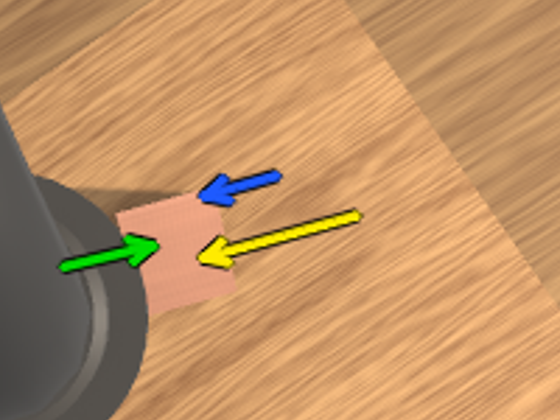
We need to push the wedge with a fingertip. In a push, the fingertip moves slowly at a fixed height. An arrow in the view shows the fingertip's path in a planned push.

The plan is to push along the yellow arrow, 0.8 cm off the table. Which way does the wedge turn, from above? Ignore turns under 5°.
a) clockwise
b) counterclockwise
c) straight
a

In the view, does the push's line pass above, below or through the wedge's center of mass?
Below it

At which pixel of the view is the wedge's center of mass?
(173, 239)

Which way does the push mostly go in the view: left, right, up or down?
left

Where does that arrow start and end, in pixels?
From (356, 215) to (203, 257)
